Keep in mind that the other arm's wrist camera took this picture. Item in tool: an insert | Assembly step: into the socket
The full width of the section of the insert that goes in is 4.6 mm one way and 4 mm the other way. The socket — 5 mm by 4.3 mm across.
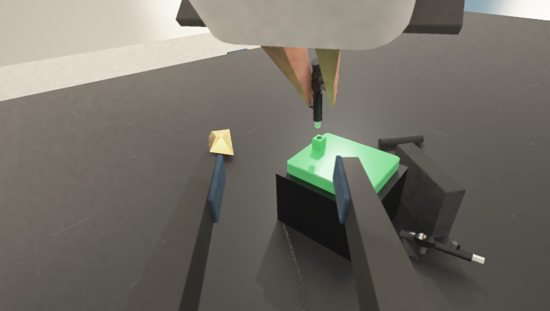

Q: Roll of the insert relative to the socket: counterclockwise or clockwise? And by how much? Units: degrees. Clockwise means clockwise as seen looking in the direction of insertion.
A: Can't tell exactly from this view: probably between 46 degrees clockwise and 29 degrees counterclockwise. I'd look again from closer, or from another side.

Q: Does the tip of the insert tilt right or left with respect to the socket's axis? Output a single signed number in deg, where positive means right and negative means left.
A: 2

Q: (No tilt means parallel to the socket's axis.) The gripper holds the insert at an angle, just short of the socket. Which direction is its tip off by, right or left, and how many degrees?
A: Right, 2 degrees

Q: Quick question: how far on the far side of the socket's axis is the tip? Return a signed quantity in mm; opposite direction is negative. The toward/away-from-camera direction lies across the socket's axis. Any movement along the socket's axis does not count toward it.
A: -0.5

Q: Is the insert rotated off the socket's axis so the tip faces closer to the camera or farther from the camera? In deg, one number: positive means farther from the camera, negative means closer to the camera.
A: 12

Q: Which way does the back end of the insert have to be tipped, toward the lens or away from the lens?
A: Away from the lens

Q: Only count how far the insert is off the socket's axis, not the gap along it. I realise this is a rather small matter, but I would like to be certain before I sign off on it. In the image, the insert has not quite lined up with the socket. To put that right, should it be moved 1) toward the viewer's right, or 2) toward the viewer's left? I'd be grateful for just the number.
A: 1

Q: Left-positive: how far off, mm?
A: 1.7 mm

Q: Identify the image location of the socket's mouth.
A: (319, 137)

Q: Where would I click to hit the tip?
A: (317, 126)

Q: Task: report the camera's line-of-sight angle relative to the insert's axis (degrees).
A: 51 degrees

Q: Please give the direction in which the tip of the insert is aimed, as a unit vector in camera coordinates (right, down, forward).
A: [0.10, 0.71, 0.70]

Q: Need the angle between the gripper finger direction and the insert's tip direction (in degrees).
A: 30 degrees

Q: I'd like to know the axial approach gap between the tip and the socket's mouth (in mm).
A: 9.8 mm

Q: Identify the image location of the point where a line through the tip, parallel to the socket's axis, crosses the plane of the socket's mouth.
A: (317, 137)

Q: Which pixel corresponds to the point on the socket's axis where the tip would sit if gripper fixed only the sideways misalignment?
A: (320, 126)

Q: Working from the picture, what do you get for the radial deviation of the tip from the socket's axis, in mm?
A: 1.8 mm
